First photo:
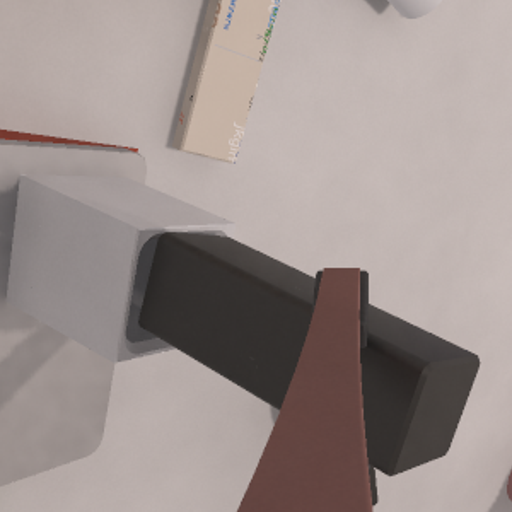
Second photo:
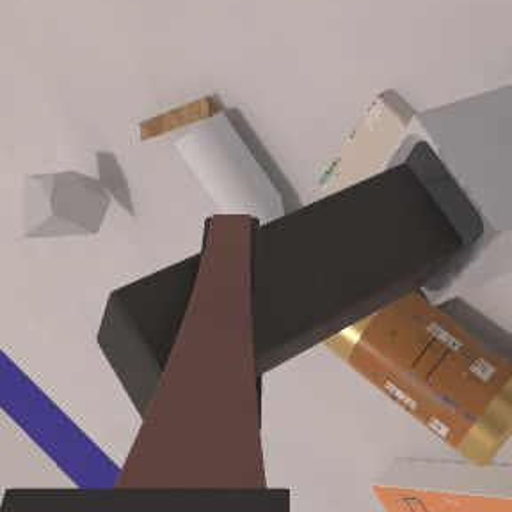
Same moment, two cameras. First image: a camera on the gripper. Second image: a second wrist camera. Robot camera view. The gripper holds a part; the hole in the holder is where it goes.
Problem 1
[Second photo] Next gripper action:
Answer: Swing the part's rear end 4° toward the top of the picture, pivoting on its tip. Roll it 4° anticlockwise, as seen from its rear end. Move the part 2 mm toward the top of the picture and 3 mm nearer to the camera. Then guide it straight in.
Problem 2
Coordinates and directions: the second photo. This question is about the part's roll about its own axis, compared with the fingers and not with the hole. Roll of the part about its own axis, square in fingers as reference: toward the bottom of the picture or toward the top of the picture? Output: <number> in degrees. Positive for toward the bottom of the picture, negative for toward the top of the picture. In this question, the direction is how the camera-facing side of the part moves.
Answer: 30
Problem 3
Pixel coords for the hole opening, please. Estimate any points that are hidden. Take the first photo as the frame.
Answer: (179,290)
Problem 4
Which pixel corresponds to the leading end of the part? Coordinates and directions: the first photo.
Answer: (184,279)
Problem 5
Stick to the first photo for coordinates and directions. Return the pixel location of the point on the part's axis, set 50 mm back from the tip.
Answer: (348,367)
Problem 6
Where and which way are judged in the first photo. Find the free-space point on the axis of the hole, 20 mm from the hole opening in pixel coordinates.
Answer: (243,322)
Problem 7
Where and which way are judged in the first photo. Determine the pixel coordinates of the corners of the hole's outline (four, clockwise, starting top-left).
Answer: (147,242), (225,237), (206,331), (129,348)
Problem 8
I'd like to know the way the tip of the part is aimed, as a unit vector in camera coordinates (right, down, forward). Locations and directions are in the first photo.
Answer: [-0.79, -0.39, 0.47]
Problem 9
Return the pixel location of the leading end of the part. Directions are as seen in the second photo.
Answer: (413,226)
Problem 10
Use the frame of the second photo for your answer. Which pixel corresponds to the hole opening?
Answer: (422,215)
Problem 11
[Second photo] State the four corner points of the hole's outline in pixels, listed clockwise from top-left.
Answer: (415,136), (482,229), (430,288), (372,203)
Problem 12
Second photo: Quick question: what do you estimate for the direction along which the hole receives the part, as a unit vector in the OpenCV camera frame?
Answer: [0.83, -0.33, 0.45]
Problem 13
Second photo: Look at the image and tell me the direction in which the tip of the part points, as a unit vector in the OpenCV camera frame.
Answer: [0.79, -0.39, 0.47]
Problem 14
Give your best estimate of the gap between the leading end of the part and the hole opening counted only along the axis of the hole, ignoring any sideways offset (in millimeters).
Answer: 1 mm
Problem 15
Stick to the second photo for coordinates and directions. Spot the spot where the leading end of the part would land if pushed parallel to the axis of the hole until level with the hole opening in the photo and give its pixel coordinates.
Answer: (417,224)
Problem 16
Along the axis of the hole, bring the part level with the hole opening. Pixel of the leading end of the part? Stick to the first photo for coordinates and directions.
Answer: (180,278)
